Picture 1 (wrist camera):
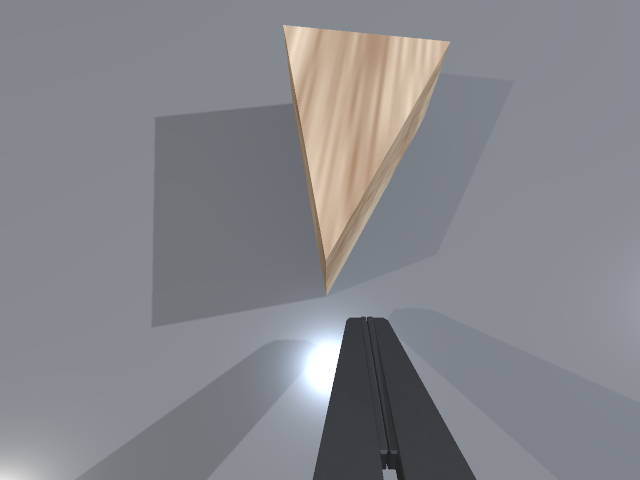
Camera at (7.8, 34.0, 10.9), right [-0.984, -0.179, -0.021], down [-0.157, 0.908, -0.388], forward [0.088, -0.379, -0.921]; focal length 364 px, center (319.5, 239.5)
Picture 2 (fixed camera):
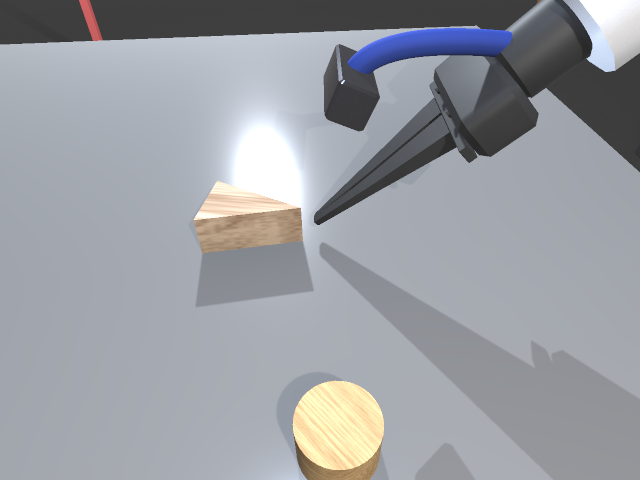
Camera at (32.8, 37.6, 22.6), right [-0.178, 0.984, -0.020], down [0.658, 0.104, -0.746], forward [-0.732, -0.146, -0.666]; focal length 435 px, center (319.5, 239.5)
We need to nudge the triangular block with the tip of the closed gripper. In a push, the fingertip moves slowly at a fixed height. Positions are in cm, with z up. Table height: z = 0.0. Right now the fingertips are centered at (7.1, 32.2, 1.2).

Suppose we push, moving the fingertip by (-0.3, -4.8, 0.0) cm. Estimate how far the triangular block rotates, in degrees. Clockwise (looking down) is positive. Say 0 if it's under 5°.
0

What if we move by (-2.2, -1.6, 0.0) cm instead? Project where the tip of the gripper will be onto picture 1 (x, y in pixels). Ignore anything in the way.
(453, 280)

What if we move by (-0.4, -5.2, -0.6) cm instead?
(397, 173)
